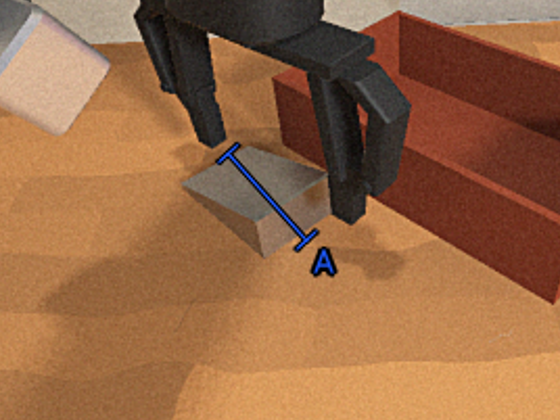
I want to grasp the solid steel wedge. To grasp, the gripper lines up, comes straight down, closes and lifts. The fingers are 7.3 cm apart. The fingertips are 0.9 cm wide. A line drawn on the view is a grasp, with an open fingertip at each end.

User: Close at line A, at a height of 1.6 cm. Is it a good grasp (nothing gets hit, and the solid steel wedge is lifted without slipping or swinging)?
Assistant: No.
